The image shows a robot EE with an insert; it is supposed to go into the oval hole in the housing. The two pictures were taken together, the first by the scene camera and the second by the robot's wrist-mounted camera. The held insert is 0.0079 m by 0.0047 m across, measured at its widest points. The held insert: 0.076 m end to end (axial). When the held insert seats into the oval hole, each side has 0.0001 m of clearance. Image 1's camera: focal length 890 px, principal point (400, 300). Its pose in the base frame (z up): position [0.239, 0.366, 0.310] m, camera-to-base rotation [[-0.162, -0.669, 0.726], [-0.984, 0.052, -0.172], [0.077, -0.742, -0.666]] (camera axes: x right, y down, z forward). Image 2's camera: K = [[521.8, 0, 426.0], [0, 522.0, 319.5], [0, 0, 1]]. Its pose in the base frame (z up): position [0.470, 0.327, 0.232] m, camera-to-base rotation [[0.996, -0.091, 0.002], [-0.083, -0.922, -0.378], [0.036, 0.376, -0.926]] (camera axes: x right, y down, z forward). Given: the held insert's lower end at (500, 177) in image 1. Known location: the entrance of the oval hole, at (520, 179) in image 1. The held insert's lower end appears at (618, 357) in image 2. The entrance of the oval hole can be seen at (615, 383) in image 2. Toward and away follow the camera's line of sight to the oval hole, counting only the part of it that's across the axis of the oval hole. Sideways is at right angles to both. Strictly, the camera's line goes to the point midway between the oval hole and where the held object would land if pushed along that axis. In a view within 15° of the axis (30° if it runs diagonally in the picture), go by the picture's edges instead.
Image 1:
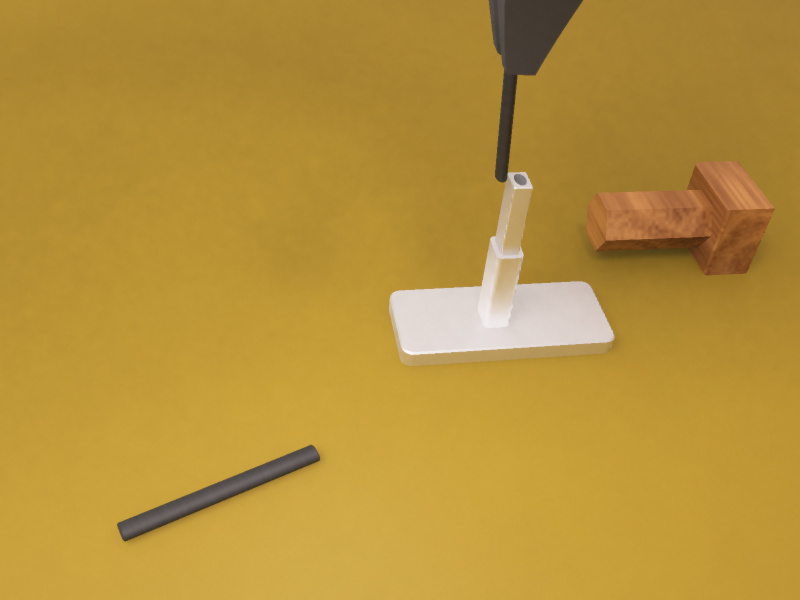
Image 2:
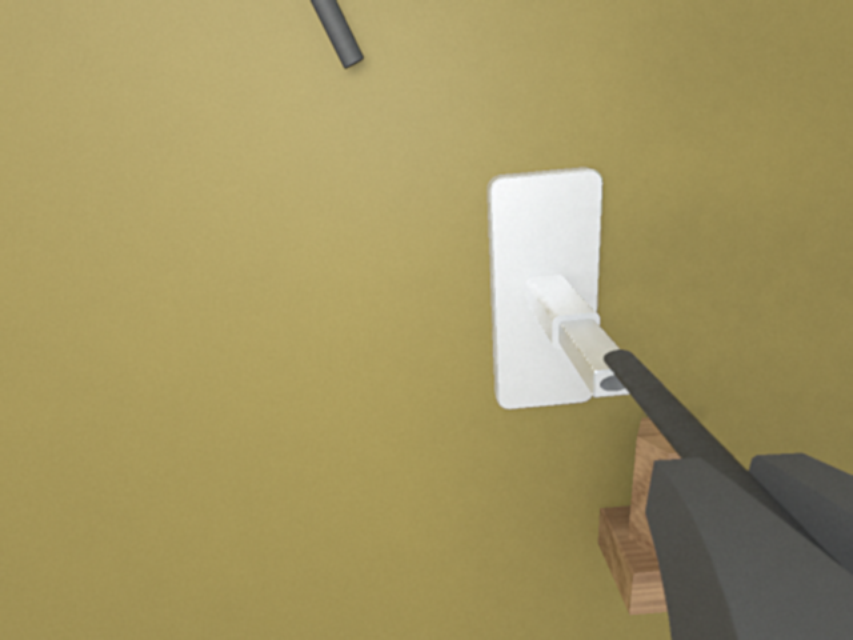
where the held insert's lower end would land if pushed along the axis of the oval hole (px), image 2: (615, 354)
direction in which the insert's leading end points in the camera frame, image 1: [0.01, 0.69, 0.72]
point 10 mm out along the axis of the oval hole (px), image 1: (524, 158)
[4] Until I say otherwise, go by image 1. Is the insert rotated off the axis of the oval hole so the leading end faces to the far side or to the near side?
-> far side
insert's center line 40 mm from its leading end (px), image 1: (509, 88)
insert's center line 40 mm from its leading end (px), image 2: (690, 439)
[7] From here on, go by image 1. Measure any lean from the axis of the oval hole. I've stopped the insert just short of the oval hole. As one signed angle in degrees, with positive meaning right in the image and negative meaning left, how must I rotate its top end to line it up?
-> 3.9°
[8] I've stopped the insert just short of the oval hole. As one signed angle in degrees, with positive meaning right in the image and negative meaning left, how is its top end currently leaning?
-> -3.9°
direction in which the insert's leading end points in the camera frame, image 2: [0.03, -0.29, 0.96]
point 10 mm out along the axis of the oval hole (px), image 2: (630, 403)
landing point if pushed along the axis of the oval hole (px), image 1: (500, 180)
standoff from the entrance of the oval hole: 1.7 mm
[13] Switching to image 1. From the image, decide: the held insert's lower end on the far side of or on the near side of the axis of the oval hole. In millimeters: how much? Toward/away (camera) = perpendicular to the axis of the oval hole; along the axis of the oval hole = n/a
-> near side, 3.2 mm
